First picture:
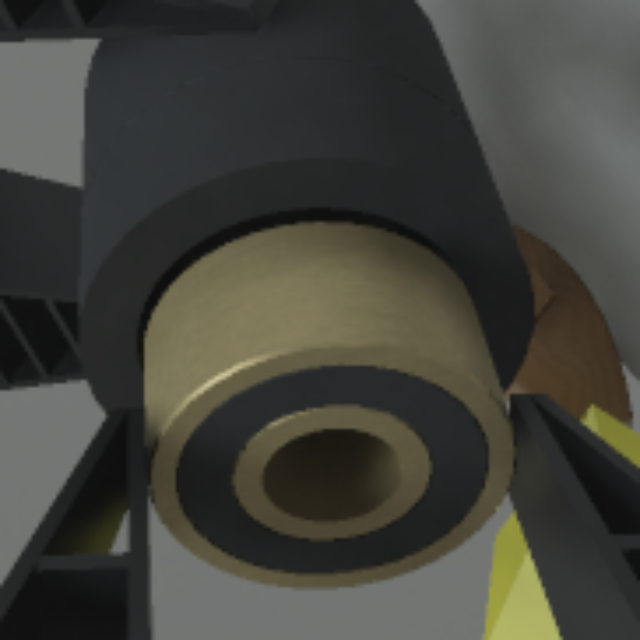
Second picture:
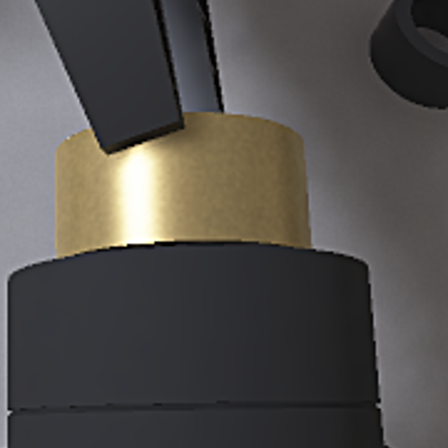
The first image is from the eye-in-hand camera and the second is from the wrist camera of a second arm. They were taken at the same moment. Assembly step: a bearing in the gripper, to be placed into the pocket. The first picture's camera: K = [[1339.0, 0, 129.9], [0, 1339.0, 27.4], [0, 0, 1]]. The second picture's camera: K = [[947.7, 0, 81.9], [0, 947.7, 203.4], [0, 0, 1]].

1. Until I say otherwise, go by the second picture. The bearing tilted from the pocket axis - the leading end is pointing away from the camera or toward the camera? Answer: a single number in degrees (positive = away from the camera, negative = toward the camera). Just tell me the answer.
0
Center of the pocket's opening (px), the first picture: (305, 338)
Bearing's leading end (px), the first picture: (310, 350)
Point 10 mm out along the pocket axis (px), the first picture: (319, 419)
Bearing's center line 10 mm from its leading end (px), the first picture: (324, 432)
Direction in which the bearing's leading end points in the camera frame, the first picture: [-0.01, -0.53, 0.85]
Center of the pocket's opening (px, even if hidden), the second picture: (184, 278)
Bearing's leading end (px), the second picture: (182, 264)
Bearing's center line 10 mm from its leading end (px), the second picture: (179, 187)
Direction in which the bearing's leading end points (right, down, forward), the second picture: [0.02, 0.97, -0.23]
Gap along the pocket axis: 1.8 mm
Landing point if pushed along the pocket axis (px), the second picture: (183, 278)
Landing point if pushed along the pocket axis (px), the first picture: (307, 336)
